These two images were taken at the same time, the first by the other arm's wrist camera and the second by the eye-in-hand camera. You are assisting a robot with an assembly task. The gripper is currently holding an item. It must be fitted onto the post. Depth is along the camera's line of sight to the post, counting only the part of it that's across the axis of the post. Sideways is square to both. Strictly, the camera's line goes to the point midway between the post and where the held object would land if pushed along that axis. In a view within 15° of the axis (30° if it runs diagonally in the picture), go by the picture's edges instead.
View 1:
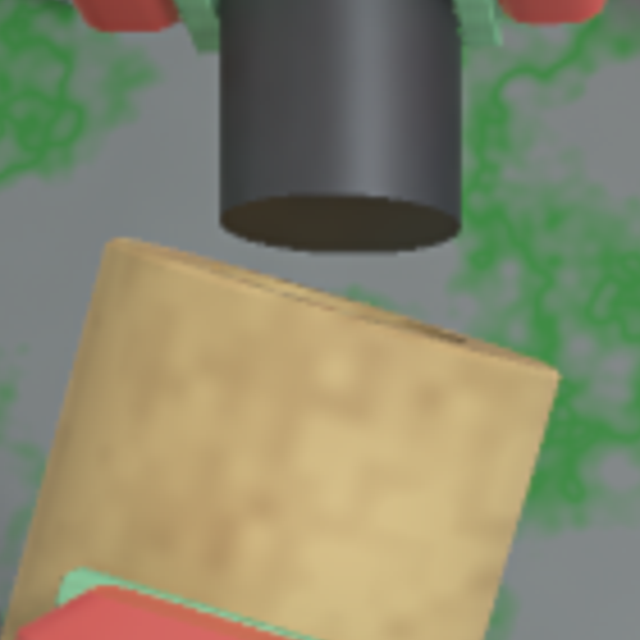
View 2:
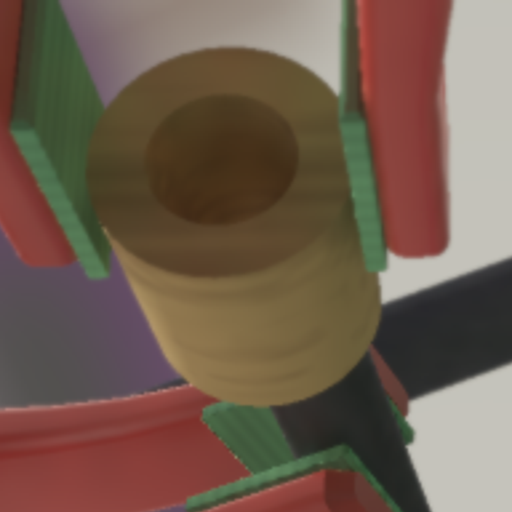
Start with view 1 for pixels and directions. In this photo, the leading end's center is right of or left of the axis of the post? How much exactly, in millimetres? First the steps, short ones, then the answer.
Leading end at (339, 303), post at (341, 225)
Gap along the axis ≈ 3.8 mm
Pushed straight on, it lands at (339, 215)
Its miss has a component of 1.6 px left
Scale that way ≈ 23.99 px/mm
Offset = 1.6 / 23.99 = 0.1 mm
Answer: Left, 0.1 mm

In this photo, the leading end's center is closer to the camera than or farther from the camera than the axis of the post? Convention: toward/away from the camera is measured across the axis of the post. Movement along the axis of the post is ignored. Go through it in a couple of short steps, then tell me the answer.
View 1: leading end at (339, 303), post at (341, 225)
View 2: leading end at (268, 304), post at (301, 337)
Let g be the gap along the axis, d the offset away from view 1's camera, and s the offset to the right in view 1
s ≈ -0.1 mm
In view 1 it looks 3.2 mm out along the axis: 0.97 g + 0.25 d = 3.2
In view 2 it looks -1.5 mm across the axis (right is positive): 0.85 d + 0.53 s = -1.5
Solving: g = 3.7 mm, d = -1.7 mm
Answer: Closer

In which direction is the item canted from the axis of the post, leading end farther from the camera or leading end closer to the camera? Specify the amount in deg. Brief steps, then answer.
If it were straight, the item would be seen about 77° from end-on
It's seen about 92° from end-on
Its back end leans 92 - 77 = 15° farther from the camera, so its leading end points closer to the camera
Answer: Closer, 15°
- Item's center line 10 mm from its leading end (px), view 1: (276, 531)
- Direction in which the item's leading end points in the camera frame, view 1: [0.29, -0.95, -0.12]
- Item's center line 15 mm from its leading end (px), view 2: (233, 197)
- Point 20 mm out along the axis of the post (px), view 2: (214, 138)
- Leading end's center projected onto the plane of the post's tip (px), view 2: (283, 338)
